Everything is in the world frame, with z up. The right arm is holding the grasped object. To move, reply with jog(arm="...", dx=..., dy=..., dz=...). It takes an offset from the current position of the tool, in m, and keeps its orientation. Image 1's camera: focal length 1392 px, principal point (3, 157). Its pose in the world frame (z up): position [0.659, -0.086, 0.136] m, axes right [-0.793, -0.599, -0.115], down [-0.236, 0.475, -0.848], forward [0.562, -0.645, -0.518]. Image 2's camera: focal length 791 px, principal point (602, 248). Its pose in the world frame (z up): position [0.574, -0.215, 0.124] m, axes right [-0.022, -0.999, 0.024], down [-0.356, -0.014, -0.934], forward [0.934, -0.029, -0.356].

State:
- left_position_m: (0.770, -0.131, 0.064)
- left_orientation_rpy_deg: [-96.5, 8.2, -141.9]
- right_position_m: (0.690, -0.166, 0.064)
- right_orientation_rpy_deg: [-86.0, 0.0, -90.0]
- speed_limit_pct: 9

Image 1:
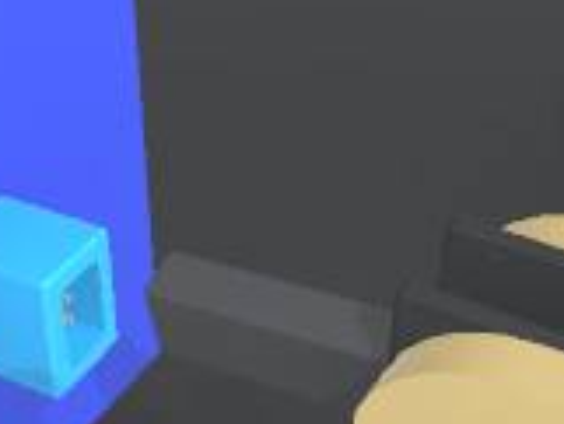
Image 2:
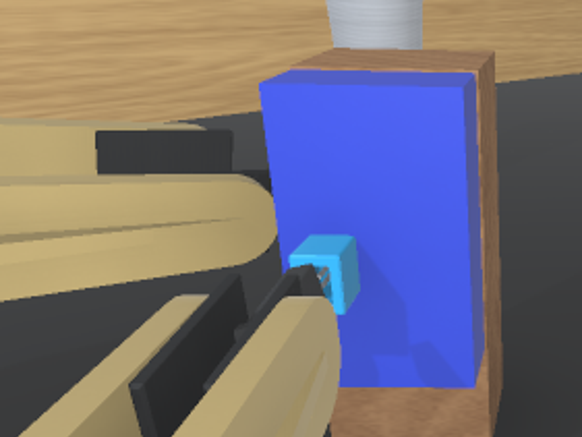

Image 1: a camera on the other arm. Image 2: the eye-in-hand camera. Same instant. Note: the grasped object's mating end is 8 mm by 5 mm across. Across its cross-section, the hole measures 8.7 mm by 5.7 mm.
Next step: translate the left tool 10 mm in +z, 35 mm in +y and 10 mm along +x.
jog(arm="left", dx=0.010, dy=0.035, dz=0.010)
